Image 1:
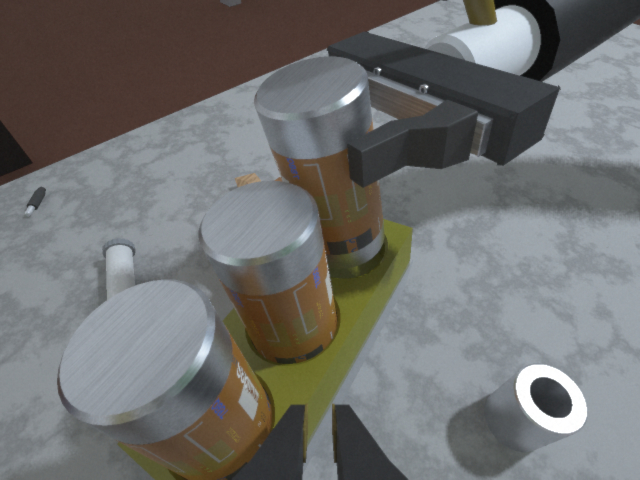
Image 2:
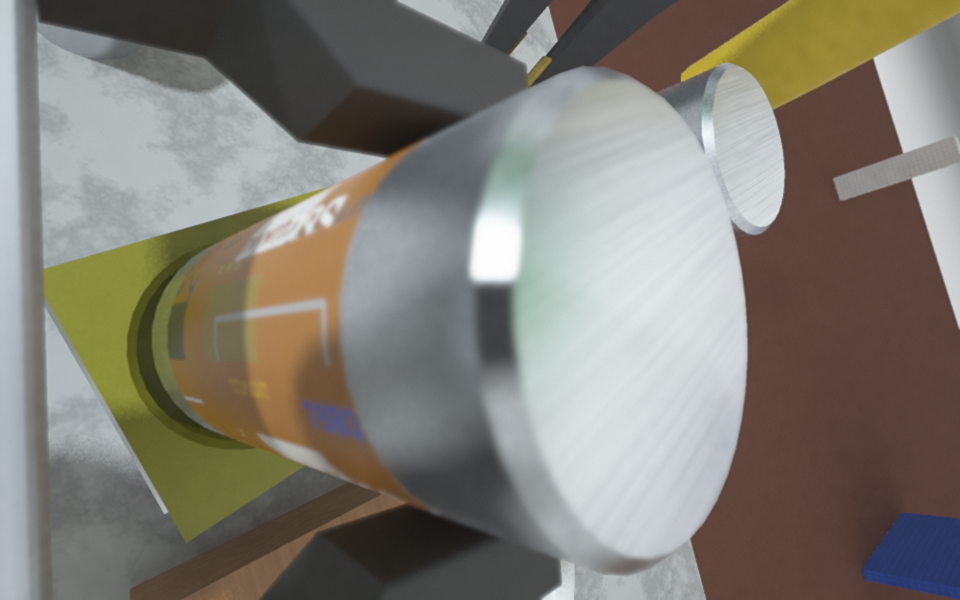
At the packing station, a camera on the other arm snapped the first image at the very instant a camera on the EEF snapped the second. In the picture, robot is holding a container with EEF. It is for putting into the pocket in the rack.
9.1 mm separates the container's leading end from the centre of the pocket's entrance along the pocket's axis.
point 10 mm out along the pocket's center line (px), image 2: (265, 341)
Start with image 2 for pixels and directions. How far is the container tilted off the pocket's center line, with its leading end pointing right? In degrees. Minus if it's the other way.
-5
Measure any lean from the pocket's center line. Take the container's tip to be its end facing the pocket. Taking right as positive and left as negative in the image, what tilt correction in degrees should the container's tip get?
5°
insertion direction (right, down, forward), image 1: [0.13, 0.68, 0.72]
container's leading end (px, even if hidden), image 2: (268, 335)
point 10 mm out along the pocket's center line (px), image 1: (344, 235)
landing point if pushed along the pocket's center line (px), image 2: (258, 336)
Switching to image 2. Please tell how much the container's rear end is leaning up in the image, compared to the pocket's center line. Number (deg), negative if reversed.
0
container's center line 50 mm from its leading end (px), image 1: (331, 181)
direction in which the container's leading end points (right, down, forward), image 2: [-0.70, 0.07, 0.71]
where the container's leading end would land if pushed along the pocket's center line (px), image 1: (346, 247)
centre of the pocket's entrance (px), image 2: (255, 342)
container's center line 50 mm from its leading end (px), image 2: (371, 329)
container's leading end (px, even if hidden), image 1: (345, 238)
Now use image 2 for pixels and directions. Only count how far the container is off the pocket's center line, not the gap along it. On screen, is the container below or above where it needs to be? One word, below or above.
above
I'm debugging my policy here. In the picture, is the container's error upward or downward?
Upward
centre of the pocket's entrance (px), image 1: (345, 245)
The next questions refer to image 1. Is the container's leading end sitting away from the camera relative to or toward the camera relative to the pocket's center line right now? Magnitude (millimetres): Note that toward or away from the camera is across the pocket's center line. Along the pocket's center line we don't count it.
toward, 2 mm
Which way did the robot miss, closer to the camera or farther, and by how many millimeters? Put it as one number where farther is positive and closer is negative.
-2 mm
